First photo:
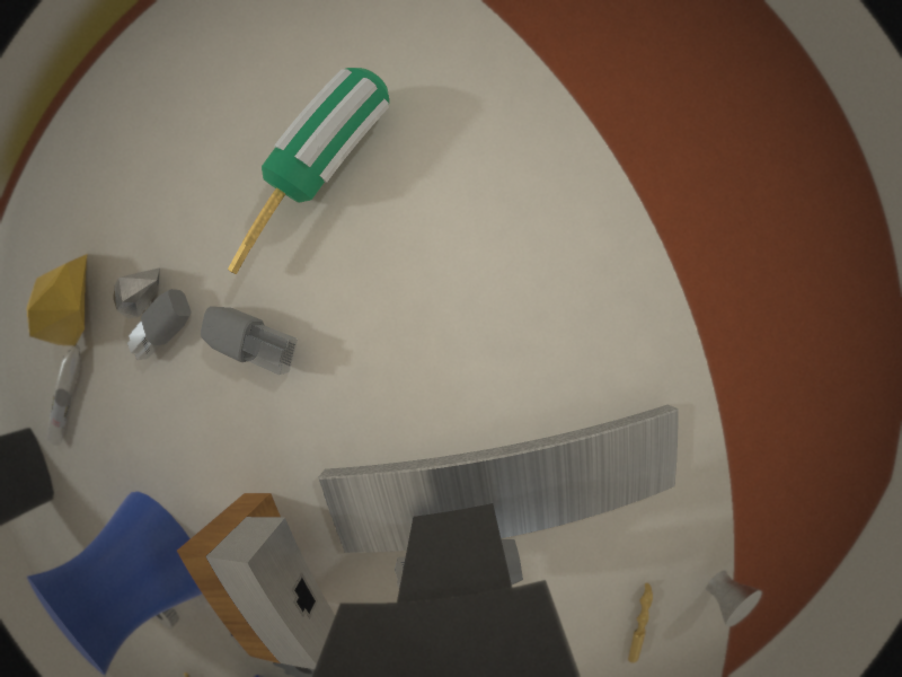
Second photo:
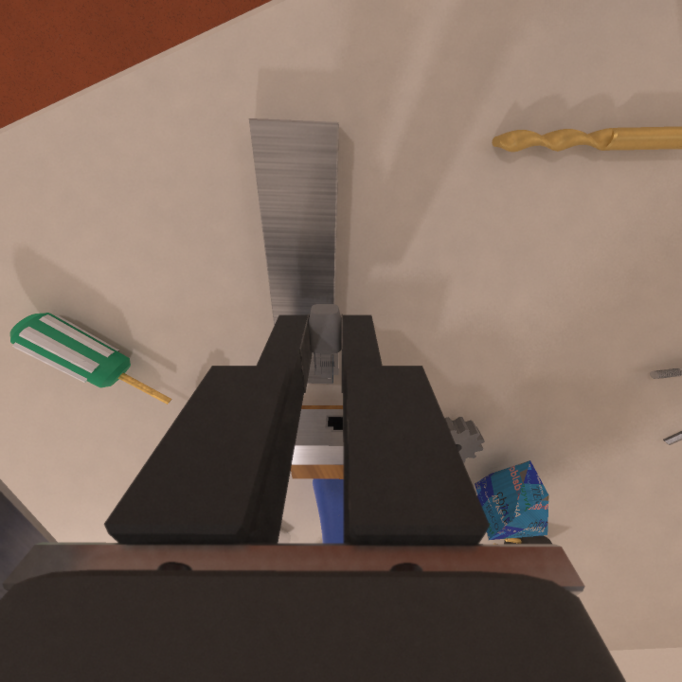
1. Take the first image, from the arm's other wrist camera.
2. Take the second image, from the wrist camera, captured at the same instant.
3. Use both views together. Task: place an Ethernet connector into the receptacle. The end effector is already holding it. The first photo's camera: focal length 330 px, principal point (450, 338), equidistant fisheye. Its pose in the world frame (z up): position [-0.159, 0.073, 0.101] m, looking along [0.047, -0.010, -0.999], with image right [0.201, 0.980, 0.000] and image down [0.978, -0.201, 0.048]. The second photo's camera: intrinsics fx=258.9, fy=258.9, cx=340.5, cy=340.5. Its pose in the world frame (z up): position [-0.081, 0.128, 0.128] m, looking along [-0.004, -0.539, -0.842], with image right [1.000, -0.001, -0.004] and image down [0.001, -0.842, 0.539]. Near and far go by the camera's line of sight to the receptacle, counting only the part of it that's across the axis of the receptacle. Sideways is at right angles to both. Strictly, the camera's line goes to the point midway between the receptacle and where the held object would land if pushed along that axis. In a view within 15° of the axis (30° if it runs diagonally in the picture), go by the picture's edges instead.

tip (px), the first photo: (400, 577)
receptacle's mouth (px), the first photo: (305, 596)
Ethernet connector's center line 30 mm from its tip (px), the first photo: (501, 563)
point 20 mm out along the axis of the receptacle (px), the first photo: (360, 598)
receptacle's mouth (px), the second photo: (338, 421)
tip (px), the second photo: (327, 371)
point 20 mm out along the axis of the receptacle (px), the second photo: (338, 396)
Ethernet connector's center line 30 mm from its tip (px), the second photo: (325, 319)
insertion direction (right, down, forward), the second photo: [0.00, 0.84, 0.54]
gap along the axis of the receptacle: 34.1 mm
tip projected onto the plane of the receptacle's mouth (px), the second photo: (328, 417)
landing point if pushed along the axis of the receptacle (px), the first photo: (302, 578)
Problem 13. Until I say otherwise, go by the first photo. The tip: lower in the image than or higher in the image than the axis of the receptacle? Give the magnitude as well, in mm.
higher, 6.4 mm
